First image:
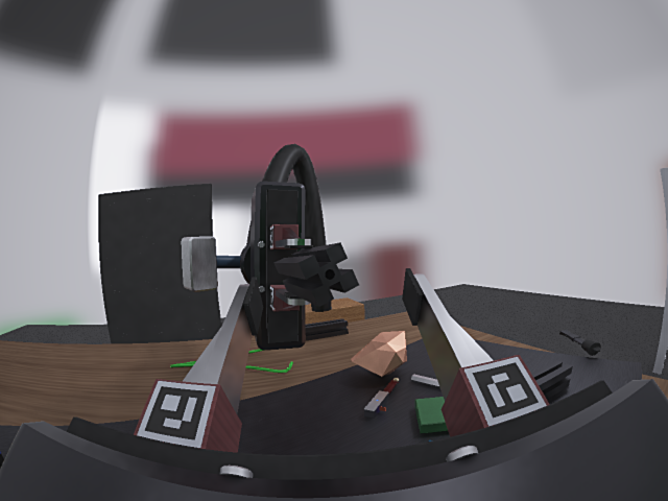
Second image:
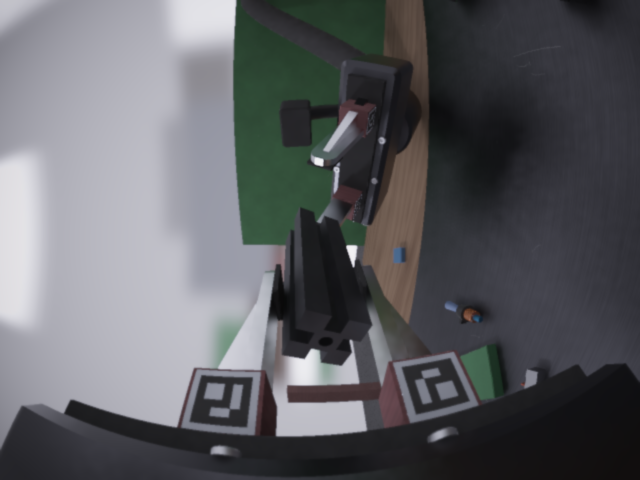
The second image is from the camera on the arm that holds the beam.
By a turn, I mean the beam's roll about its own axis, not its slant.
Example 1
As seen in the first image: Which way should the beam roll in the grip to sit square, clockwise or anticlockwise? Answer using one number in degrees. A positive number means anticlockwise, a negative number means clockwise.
-25

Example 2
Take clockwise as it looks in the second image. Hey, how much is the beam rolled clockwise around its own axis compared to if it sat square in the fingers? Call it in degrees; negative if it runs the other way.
25

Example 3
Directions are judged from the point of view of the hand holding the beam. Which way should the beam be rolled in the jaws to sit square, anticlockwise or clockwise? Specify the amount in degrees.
Anticlockwise, 25°

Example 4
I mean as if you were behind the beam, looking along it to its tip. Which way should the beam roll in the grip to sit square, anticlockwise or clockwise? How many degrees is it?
Anticlockwise, 25°
